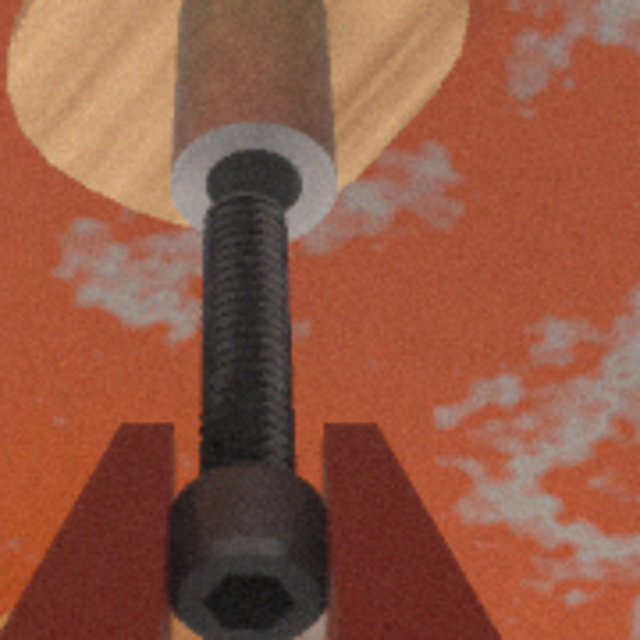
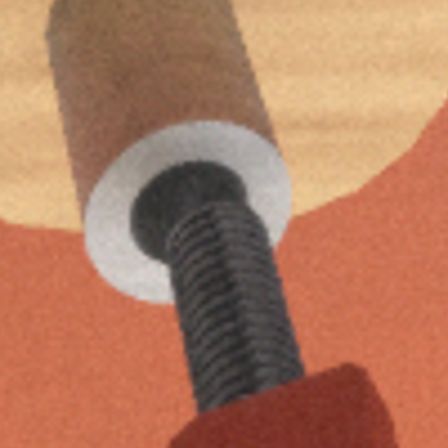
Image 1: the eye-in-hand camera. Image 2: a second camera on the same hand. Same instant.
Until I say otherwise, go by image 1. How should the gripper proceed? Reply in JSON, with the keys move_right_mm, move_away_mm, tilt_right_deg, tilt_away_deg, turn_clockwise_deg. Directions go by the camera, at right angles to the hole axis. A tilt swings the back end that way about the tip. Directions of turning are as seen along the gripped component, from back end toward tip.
{"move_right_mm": 0.5, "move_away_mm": -0.7, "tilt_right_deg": 0, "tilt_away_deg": 2, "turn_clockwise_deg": 0}

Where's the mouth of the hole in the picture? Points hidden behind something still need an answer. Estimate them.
(254, 185)

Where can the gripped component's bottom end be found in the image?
(245, 219)

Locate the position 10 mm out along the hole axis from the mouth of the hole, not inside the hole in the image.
(255, 323)

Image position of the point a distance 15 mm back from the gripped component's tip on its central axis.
(247, 439)

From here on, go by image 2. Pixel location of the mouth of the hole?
(189, 213)

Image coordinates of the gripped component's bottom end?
(216, 241)

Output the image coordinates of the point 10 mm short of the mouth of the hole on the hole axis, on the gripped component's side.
(232, 374)

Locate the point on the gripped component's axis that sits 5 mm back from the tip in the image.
(234, 322)

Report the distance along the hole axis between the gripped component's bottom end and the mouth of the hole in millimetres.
1.9 mm

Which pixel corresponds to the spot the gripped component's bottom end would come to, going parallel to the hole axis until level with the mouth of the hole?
(208, 213)

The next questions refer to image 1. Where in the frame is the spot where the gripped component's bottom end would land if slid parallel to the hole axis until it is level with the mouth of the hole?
(245, 194)

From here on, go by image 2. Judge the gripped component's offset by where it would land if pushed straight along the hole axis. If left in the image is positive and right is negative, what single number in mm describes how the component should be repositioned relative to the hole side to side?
+0.8 mm

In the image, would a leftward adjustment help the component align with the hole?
Yes

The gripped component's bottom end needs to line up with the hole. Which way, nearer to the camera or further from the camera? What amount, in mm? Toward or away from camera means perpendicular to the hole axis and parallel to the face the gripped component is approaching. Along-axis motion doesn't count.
0.4 mm nearer

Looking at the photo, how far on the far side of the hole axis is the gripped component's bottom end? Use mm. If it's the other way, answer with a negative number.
0.4
